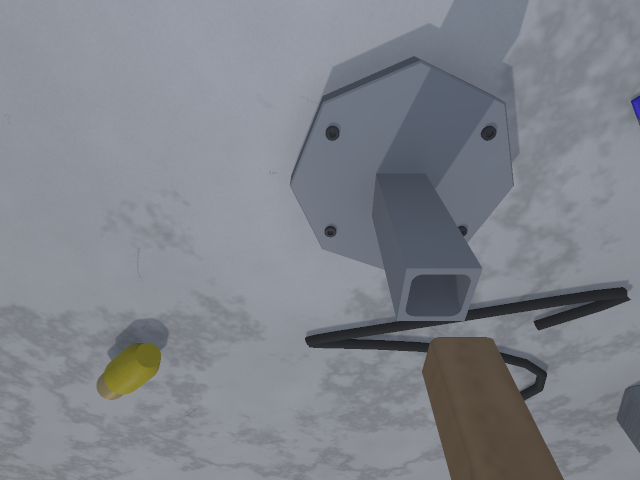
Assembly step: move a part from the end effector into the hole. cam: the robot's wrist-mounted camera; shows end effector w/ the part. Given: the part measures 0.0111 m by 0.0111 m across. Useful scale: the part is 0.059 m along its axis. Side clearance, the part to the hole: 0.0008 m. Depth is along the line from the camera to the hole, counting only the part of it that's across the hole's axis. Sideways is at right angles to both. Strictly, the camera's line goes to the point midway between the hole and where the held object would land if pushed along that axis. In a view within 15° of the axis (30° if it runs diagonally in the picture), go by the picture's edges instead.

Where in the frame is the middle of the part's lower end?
[455, 355]

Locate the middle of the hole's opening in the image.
[437, 296]

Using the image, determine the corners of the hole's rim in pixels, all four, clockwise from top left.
[412, 274], [473, 274], [459, 316], [404, 316]

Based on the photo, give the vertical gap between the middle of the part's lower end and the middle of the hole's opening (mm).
15.6 mm

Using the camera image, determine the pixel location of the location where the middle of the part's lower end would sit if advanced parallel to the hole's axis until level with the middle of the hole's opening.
[432, 295]

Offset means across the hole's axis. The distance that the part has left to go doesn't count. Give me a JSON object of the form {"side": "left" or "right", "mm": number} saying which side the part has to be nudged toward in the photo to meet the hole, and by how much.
{"side": "right", "mm": 0.8}

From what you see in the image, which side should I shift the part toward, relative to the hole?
The right

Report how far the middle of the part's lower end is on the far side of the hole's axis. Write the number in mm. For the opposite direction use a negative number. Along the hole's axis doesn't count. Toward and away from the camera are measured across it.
-0.8

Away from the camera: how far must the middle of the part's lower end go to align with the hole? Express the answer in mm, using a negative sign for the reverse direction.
+0.8

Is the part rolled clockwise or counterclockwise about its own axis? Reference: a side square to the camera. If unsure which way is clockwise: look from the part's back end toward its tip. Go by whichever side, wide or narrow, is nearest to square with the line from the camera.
Clockwise

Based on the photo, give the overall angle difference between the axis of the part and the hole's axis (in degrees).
0 degrees
